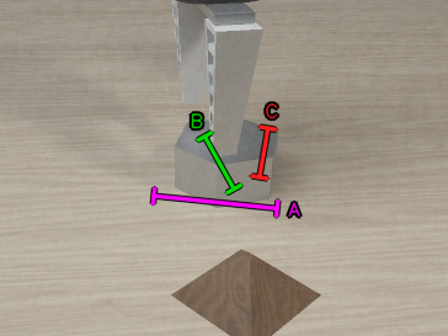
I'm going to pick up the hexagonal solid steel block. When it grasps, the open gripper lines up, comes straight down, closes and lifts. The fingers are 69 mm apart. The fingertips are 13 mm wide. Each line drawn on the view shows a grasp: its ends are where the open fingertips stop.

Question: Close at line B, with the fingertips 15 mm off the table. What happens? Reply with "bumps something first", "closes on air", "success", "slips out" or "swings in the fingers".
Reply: success
